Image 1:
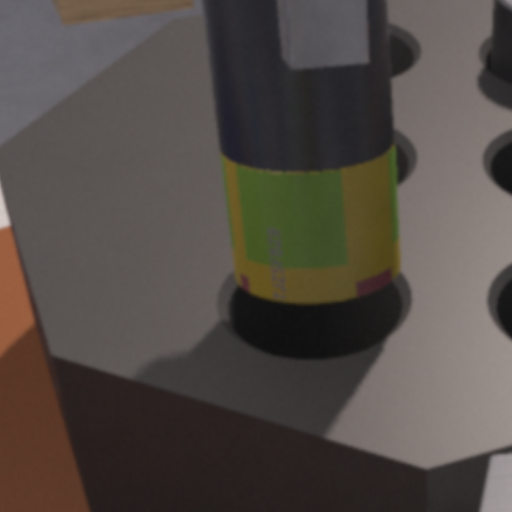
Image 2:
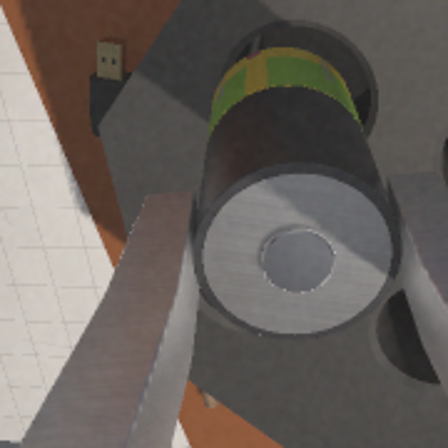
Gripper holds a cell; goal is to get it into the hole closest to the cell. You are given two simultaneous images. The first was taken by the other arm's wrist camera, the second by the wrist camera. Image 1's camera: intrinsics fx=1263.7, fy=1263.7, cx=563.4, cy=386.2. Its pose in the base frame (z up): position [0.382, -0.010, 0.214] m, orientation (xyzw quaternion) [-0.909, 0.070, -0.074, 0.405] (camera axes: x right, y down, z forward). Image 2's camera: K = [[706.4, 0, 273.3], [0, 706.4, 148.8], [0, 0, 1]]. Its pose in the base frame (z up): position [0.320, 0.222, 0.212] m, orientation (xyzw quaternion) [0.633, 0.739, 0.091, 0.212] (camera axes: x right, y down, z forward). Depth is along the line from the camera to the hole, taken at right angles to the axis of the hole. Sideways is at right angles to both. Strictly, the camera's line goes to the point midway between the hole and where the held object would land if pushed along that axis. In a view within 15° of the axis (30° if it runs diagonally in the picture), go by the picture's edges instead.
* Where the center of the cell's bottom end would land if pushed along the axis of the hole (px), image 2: (288, 101)
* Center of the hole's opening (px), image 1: (315, 297)
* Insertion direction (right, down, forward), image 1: [-0.08, 0.75, 0.66]
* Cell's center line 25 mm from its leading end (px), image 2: (286, 160)
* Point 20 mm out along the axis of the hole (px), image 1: (310, 217)

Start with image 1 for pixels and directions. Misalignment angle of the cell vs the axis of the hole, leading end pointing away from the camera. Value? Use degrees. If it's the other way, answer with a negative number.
-13

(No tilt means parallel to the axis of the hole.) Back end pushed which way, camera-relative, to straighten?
Toward the camera.
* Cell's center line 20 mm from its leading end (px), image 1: (310, 175)
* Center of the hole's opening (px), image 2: (296, 99)
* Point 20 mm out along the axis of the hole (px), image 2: (281, 130)
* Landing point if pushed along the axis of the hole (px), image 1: (321, 303)
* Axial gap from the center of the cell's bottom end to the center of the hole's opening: 8.6 mm
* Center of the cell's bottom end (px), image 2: (281, 114)
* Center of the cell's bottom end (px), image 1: (319, 270)

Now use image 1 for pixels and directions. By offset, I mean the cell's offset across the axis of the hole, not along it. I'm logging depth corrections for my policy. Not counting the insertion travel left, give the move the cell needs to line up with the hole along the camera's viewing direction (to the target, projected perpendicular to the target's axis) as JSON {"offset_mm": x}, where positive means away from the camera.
{"offset_mm": 2.0}

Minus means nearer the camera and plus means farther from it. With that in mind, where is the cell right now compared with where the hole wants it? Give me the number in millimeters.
-2.0 mm

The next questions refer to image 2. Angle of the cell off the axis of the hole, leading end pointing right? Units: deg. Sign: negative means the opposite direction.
-12
